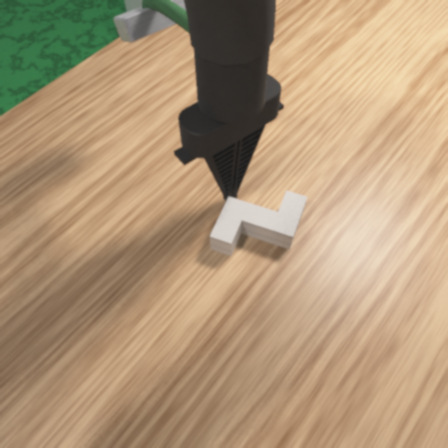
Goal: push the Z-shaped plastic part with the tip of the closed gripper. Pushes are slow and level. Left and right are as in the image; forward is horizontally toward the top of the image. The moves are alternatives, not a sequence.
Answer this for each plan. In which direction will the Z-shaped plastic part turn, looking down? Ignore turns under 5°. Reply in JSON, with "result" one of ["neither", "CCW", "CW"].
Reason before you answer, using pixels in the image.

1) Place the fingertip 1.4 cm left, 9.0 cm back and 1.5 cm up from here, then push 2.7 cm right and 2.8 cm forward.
Center of mass: (259, 222)
Path: (217, 260) to (242, 236)
Looking along the push, its line passes 0.1 cm right of the center of mass.
That leaves almost no lever to turn it.
Answer: {"result": "neither"}

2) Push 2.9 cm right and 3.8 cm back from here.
Center of mass: (259, 222)
Path: (230, 197) to (256, 225)
The line of the push goes through the center of mass.
The fingertip meets that side 59° from head-on, so it slides along it, and the force ends up right of the center of mass.
That turns it counterclockwise.
Answer: {"result": "CCW"}
